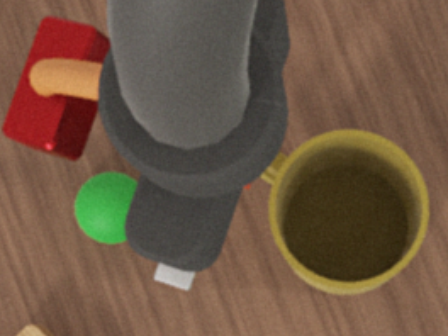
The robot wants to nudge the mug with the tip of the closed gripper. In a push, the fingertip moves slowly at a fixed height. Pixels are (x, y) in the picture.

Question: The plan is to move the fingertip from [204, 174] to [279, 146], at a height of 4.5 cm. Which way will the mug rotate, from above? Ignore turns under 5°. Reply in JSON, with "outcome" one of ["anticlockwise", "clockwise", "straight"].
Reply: {"outcome": "clockwise"}
